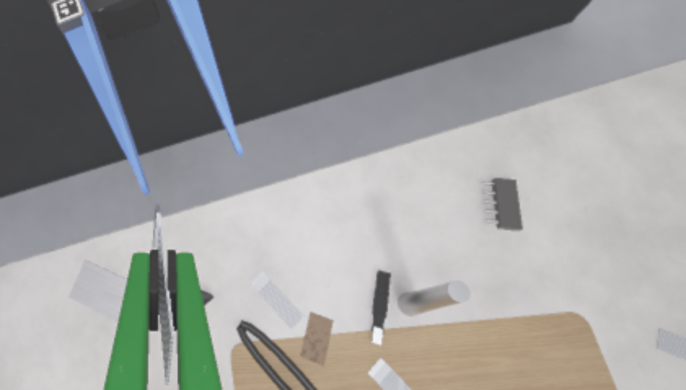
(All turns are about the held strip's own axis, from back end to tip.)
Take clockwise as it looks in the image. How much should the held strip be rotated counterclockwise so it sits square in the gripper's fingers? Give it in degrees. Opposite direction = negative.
4
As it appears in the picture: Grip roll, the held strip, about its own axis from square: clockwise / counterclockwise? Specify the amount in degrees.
Clockwise, 4 degrees
